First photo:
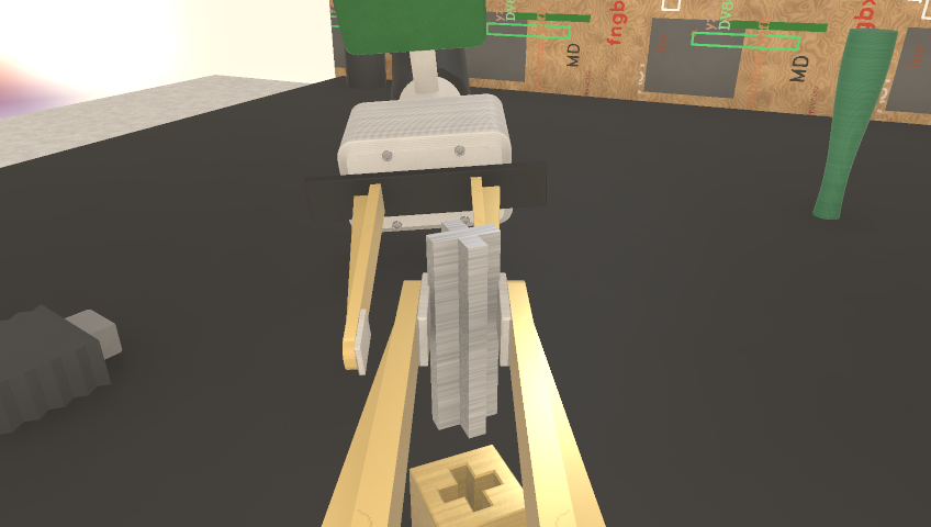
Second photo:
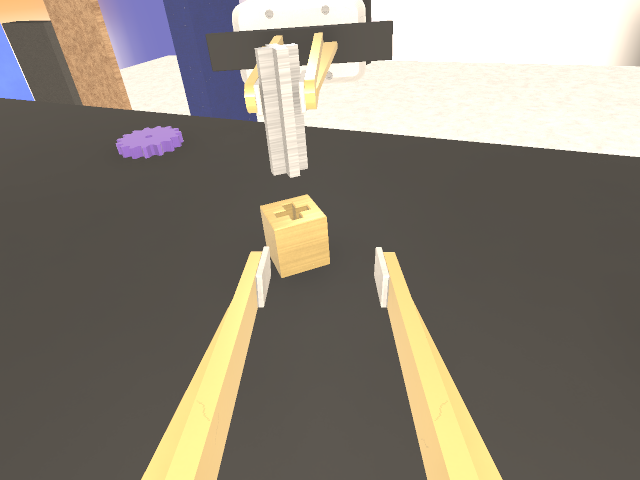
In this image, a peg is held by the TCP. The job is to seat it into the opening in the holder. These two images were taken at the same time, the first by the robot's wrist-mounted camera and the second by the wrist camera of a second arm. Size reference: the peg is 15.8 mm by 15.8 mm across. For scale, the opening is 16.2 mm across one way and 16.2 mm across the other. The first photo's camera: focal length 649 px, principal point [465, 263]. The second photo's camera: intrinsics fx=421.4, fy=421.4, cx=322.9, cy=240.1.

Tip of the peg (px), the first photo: [464, 416]
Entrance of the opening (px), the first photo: [470, 485]
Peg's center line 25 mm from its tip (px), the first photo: [464, 332]
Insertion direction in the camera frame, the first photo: [0.00, 0.90, 0.43]
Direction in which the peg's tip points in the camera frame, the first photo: [0.01, 0.90, 0.44]
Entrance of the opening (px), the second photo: [292, 210]
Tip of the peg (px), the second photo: [289, 170]
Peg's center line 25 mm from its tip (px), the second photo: [283, 113]
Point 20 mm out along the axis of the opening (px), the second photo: [287, 172]
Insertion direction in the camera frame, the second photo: [0.07, 0.83, 0.56]
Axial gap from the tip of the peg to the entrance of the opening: 21.6 mm
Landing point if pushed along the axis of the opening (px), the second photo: [294, 212]
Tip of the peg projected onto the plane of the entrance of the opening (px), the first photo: [464, 481]
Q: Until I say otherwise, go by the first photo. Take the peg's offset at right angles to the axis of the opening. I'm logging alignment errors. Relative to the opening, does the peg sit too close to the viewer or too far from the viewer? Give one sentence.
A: It sits too far from the viewer.
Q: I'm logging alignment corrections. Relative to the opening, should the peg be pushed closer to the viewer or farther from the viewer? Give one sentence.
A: It should be pushed closer to the viewer.
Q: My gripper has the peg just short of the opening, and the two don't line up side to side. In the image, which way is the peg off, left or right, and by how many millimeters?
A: Left, 1.4 mm
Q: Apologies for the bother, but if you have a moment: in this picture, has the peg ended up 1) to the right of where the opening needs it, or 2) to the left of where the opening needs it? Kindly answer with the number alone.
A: 2
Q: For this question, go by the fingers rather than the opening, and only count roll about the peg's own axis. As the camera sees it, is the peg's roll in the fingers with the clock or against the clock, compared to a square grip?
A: against the clock
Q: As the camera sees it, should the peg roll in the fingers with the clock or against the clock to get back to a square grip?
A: with the clock
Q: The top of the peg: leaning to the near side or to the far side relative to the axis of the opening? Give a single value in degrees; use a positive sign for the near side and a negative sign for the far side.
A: 1
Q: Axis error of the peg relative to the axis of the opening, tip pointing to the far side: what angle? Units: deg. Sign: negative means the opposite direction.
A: 1
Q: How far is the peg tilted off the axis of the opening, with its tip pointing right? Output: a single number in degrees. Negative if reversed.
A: 0
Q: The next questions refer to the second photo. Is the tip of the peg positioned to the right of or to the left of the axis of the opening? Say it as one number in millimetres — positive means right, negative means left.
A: 1.2
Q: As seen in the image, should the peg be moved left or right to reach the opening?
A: Left
